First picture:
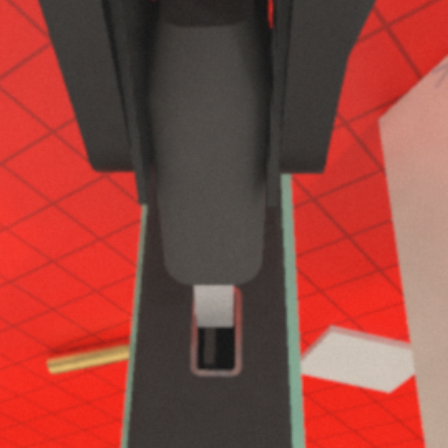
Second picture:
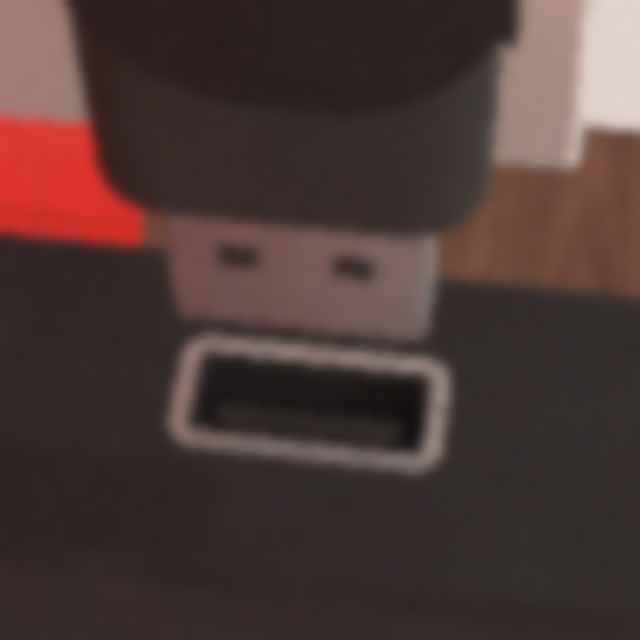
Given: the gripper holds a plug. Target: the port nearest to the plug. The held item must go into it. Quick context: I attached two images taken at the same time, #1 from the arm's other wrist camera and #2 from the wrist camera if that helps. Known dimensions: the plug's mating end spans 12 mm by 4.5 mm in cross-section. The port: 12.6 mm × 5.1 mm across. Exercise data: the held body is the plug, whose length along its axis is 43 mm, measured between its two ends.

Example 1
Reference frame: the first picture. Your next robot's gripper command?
It's lined up and straight, so push it straight in.
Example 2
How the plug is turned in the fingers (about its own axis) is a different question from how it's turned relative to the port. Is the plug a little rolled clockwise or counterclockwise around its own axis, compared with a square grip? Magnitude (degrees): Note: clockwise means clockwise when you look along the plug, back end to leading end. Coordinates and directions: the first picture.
counterclockwise, 2°
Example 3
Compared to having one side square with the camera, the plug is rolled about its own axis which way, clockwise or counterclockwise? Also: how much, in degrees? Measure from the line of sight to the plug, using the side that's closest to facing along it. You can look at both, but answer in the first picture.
clockwise, 2°
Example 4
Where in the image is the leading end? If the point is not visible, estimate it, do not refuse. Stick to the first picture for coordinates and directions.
(215,286)
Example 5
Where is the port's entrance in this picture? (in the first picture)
(216,329)
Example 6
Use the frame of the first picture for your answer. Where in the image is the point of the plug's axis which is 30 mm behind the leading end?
(210,105)
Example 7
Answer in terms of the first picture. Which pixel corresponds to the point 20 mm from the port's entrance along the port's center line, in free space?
(214,238)
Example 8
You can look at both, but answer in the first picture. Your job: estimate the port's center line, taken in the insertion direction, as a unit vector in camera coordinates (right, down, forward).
[0.10, 0.57, 0.82]
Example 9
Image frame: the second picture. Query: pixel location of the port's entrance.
(310,402)
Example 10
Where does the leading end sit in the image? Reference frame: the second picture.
(306,291)
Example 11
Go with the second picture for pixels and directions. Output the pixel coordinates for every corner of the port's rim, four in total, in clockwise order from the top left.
(200,348), (435,374), (424,458), (183,430)
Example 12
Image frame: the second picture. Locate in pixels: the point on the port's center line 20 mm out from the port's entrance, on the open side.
(298,171)
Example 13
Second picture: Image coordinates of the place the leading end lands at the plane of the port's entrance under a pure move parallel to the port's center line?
(311,402)
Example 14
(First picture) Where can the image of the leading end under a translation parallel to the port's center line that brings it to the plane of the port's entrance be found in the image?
(216,330)
